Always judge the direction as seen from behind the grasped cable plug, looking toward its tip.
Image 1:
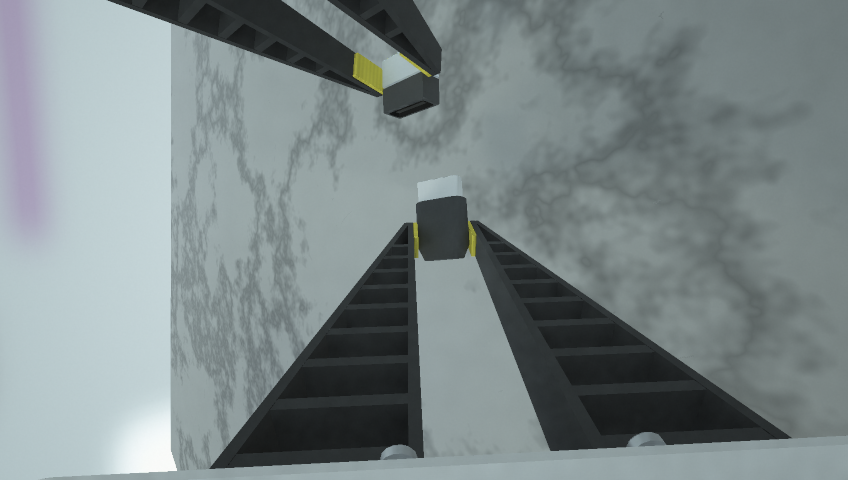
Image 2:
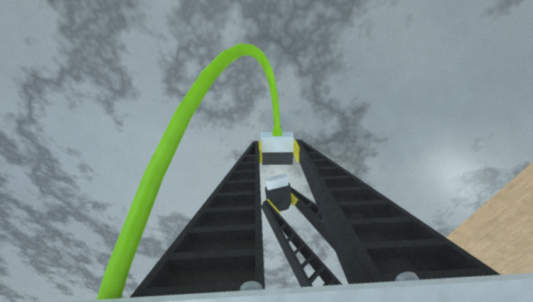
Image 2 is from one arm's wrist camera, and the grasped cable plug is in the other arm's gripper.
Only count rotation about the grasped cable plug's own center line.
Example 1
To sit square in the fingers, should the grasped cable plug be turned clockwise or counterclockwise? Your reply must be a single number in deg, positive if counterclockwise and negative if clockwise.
-29
